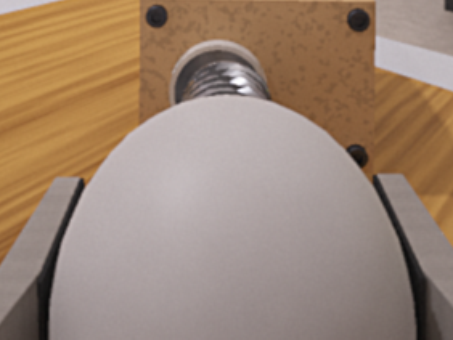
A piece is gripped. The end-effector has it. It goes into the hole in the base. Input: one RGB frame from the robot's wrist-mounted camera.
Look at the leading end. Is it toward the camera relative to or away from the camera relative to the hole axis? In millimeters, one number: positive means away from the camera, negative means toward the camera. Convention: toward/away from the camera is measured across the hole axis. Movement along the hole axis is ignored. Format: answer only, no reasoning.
-2
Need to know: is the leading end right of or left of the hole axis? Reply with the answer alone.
right
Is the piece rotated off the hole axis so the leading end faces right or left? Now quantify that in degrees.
left, 1 deg
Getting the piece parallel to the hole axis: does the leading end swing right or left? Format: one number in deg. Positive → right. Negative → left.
1
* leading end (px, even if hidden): (226, 103)
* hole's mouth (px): (218, 93)
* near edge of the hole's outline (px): (219, 49)
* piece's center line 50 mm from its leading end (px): (229, 241)
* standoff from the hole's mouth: 10 mm
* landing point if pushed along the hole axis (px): (226, 86)
